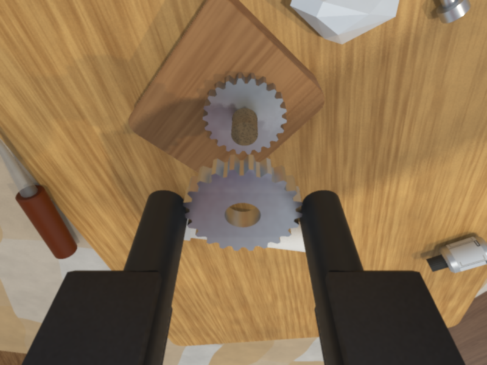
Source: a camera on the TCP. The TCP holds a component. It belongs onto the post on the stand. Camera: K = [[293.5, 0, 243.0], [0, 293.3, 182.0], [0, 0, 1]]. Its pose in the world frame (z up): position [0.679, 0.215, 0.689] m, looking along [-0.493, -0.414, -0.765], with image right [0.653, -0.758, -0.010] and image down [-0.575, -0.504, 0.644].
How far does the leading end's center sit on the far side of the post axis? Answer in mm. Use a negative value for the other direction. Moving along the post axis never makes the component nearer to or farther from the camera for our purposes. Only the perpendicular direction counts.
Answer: 4.5
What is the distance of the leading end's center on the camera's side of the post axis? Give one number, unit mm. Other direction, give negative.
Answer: -4.5
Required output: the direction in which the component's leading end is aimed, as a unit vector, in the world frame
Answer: [0.02, 0.02, -1.00]
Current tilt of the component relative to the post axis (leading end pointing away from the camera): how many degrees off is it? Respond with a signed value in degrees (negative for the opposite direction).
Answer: -1
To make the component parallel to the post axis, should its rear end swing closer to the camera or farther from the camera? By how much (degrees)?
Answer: closer, 1 degree
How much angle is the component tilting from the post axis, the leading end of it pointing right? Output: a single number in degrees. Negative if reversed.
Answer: 0
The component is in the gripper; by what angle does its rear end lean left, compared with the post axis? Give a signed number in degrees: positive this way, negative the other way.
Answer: 0
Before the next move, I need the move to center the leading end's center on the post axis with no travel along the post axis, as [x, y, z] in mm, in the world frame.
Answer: [3.6, 2.7, 0.0]
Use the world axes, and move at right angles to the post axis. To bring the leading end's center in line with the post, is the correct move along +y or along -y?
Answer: +y
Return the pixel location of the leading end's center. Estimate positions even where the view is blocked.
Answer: [242, 200]
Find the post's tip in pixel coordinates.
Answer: [244, 134]
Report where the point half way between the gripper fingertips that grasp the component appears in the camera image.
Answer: [243, 207]
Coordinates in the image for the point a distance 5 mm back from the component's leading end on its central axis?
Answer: [242, 210]
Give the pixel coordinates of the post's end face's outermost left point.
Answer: [231, 134]
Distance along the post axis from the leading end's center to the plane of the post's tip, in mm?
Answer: 37.4 mm
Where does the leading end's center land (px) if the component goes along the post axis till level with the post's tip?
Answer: [243, 143]
